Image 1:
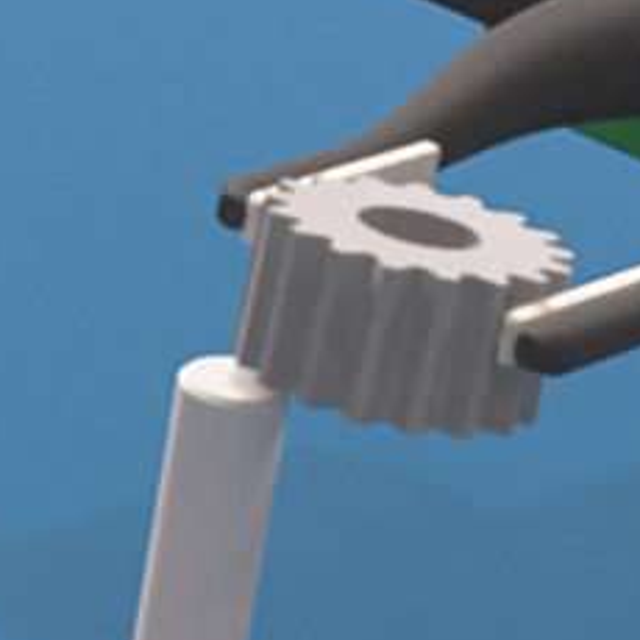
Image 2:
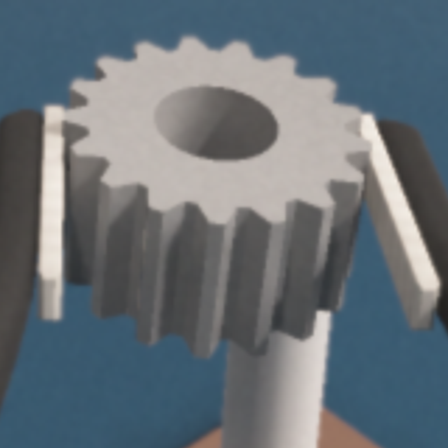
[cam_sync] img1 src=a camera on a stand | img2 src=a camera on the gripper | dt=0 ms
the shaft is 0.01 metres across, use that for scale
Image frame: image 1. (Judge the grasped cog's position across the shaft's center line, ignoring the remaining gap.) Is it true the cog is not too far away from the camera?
No
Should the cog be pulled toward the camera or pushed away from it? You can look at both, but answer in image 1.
pulled
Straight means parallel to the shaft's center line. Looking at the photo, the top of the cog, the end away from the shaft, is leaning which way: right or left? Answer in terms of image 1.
right
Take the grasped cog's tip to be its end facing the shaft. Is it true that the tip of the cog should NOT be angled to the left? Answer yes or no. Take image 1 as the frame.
yes
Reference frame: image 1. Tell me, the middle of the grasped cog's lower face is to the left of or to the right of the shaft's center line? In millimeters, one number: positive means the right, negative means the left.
12.9
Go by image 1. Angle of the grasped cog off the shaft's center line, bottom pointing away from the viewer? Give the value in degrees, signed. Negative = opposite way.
-6
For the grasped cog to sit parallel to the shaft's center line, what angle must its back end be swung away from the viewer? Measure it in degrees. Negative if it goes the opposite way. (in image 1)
-6
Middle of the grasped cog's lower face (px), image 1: [384, 381]
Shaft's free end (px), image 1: [236, 378]
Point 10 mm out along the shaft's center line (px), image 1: [253, 274]
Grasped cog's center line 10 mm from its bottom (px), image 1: [408, 274]
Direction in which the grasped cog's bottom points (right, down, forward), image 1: [-0.20, 0.92, 0.35]
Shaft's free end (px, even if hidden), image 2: [288, 212]
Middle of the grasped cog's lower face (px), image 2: [201, 248]
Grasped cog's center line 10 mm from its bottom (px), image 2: [211, 161]
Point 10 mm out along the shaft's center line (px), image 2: [296, 124]
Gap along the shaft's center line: 1.6 mm
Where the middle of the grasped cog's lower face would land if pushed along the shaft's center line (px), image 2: [200, 262]
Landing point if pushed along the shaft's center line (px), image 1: [381, 397]
